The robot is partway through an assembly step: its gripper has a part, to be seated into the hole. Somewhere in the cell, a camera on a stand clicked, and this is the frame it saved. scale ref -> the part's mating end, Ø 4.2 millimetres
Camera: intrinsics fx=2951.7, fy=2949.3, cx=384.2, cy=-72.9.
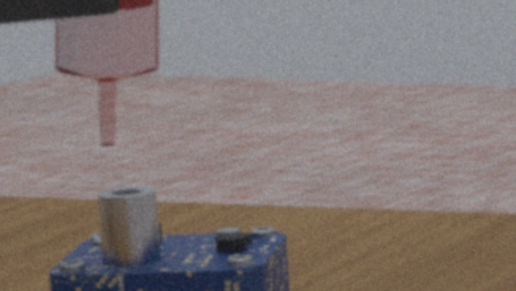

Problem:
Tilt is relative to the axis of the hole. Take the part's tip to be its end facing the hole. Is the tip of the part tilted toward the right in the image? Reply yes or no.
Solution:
no

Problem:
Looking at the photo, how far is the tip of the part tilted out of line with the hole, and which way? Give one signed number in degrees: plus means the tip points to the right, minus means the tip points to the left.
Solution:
-3.7°
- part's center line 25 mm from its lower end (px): [107, 38]
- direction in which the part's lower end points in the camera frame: [-0.01, 0.99, 0.14]

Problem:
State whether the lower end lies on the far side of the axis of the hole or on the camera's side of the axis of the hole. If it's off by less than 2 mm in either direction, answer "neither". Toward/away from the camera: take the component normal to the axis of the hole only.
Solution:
neither
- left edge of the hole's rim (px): [111, 193]
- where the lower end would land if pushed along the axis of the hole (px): [111, 193]
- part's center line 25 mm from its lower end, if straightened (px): [99, 37]
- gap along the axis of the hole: 11 mm
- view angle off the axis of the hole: 79.7°
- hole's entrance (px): [126, 192]
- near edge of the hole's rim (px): [127, 194]
